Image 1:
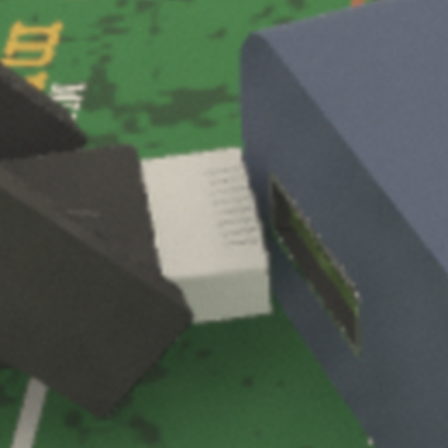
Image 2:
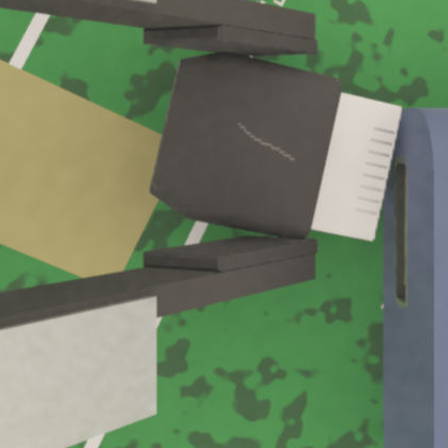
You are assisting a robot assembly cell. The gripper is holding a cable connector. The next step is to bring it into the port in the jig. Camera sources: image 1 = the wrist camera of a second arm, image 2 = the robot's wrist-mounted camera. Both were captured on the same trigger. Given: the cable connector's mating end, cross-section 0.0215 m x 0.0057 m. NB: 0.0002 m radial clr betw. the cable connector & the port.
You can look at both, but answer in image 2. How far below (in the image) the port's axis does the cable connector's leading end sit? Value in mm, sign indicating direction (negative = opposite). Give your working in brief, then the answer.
Tip at (384,173), port at (400,231)
Gap along the axis ≈ 2.4 mm
Pushed straight in, it lands at (399,173)
Its miss has a component of 58.6 px toward the top of the picture
Scale that way ≈ 6.3 px/mm
Offset = 58.6 / 6.3 = 9.3 mm
Answer: -9.3
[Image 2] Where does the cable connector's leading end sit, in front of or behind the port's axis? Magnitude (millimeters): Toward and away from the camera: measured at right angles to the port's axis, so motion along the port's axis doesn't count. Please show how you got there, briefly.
Image 2: tip at (384,173), port at (400,231)
Image 1: tip at (256,227), port at (313,261)
Let g be the gap along the axis, d the offset away from image 2's camera, and s the offset downward in image 2
s ≈ -9.3 mm
In image 2 it looks 2.4 mm out along the axis: 0.97 g + 0.26 d + 0.01 s = 2.4
In image 1 it looks -4.6 mm across the axis (down is positive): 0.85 d + 0.53 s = -4.6
Solving: g = 2.5 mm, d = 0.4 mm
Answer: 0.4 mm behind
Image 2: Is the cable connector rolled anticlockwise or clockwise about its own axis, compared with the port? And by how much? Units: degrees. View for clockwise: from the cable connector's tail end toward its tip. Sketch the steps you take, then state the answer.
Across its tip, its midline runs from (370,239) to (398,107)
Matched to the port, that would run from (370,239) to (398,107)
So it's rolled about 0°
Answer: 0°
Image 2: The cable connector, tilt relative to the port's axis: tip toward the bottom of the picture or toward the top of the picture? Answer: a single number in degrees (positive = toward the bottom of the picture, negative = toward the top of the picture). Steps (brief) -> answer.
Tip at (384,173)
30 mm back along its center line: (193,132)
If it were straight, that would be at (188,175)
The difference has a component of 43.5 px toward the top of the picture
At about 6.67 px/mm, that's 43.5 / 6.67 = 6.5 mm
Its tail end leans asin(6.5 / 30) = 13° that way, so its tip points toward the bottom of the picture
Answer: 13
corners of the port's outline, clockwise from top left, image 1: (272,177), (356,296), (357,350), (274,230)
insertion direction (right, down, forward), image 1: [0.95, -0.27, 0.12]
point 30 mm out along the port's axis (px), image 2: (206,237)
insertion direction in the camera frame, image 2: [0.95, 0.00, 0.31]
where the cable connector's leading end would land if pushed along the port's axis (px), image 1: (279,221)
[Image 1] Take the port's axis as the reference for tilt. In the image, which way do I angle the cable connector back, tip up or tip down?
Tip up
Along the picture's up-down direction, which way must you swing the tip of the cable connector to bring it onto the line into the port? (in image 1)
Upward
